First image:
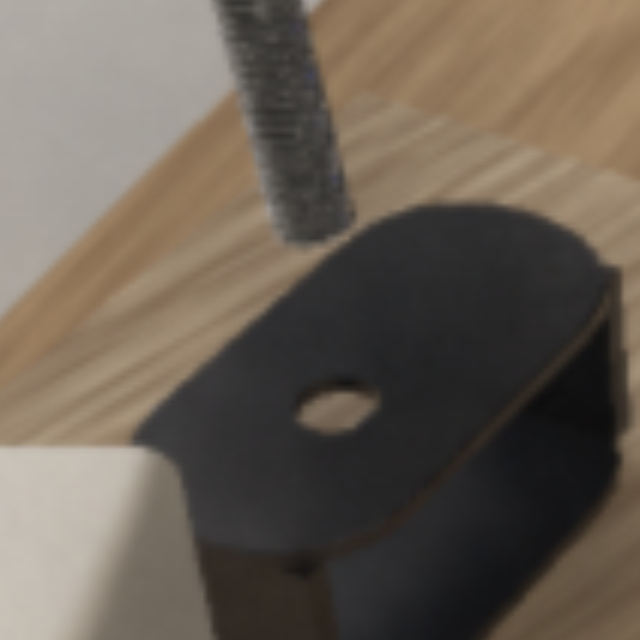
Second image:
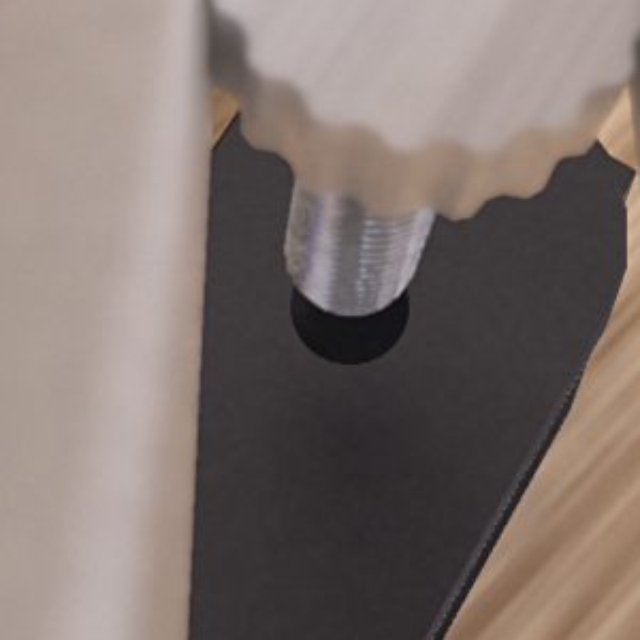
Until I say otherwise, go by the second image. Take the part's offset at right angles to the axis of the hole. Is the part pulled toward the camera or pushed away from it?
pulled

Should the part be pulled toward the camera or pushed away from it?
pushed

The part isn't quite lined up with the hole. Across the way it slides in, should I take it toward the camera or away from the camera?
away

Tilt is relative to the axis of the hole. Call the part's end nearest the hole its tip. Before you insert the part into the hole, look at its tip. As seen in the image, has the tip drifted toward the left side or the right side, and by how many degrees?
The left side, 5 degrees

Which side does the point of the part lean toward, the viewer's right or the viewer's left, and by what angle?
The viewer's left, 5°
